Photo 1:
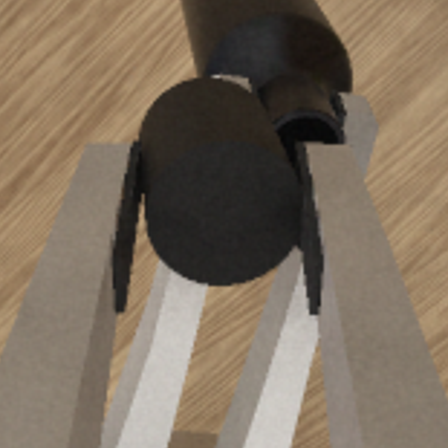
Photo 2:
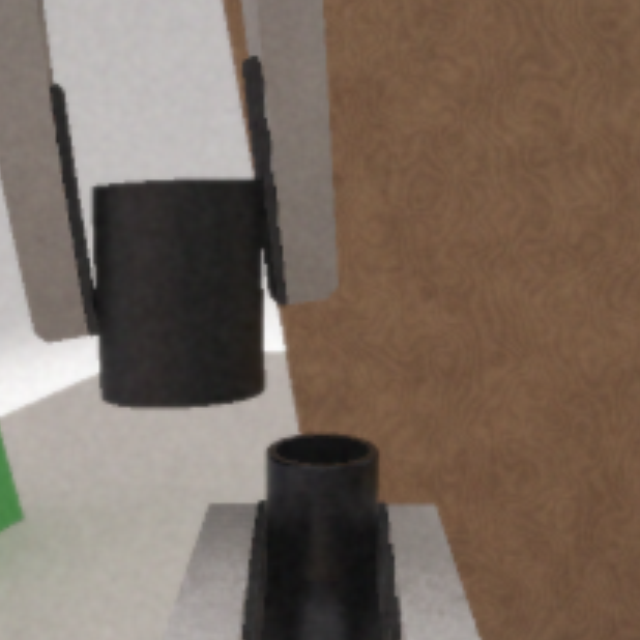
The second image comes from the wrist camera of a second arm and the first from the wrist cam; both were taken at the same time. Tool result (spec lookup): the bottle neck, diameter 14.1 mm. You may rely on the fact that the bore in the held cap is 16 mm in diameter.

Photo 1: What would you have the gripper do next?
Swing the held cap's back end 5 degrees away from the camera, pivoting on its leading end. Shift the held cap 14.3 mm right and 9.9 mm away from the camera. Then push it straight on.
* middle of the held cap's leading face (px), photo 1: [206, 140]
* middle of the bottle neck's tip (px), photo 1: [304, 148]
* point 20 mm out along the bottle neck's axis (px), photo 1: [329, 211]
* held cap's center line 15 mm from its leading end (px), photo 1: [216, 180]
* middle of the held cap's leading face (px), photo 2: [183, 394]
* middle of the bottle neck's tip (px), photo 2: [322, 449]
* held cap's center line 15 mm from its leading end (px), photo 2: [178, 273]
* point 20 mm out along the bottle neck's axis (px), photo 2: [322, 288]
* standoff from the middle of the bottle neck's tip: 6.6 mm
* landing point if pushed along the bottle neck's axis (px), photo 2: [185, 444]
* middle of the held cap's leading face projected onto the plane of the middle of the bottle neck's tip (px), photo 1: [202, 122]
